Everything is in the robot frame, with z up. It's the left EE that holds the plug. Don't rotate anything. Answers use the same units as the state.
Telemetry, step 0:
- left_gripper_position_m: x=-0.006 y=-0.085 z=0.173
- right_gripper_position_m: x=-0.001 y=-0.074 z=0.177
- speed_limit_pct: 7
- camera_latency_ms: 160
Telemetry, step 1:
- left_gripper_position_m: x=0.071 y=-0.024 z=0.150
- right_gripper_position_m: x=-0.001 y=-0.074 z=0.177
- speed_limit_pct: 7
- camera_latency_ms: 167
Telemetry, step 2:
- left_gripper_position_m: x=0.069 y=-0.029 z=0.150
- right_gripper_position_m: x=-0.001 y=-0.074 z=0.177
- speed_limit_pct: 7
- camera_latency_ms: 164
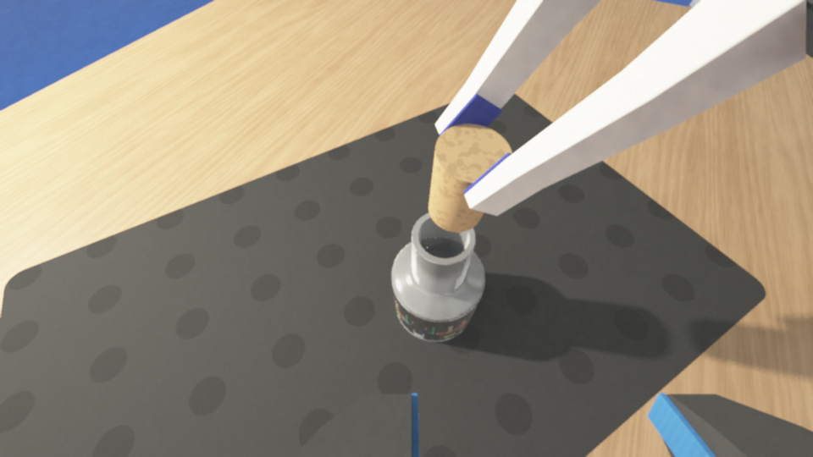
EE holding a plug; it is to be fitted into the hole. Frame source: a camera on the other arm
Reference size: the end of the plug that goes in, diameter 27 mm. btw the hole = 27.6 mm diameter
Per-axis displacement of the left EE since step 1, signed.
x=-0.002 y=-0.005 z=0.000
